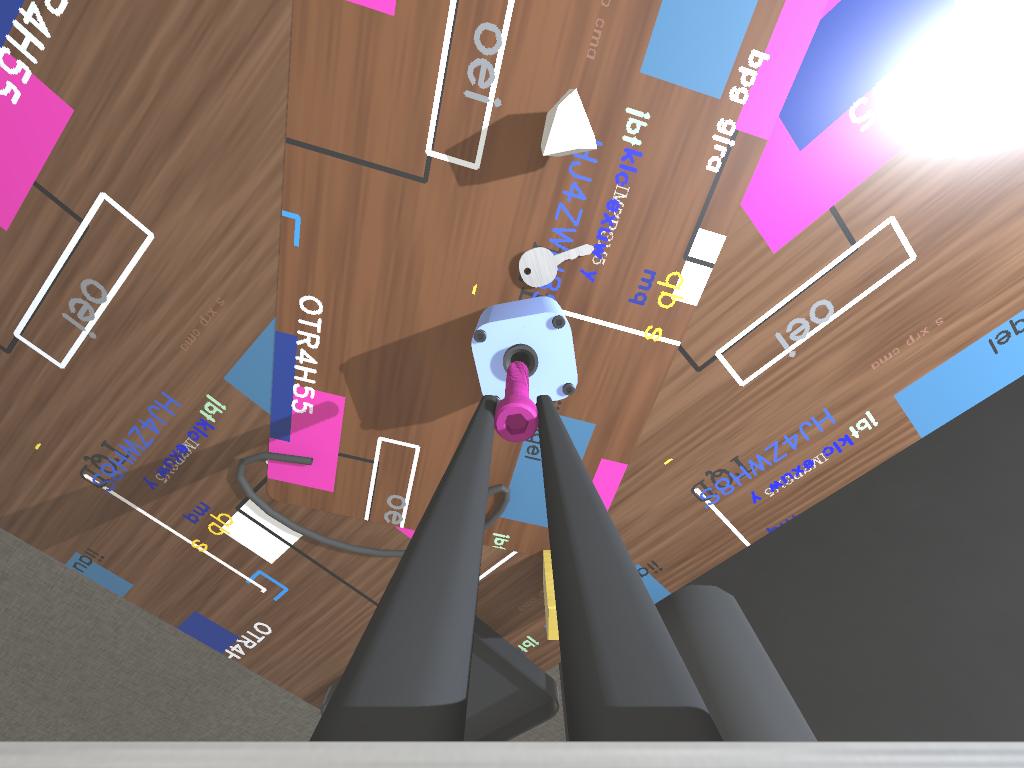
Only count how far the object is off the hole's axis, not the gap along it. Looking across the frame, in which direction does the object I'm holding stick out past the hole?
To the left.
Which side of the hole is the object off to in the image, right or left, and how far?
Left, 1.4 mm
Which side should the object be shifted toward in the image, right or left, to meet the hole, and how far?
Right, 1.4 mm
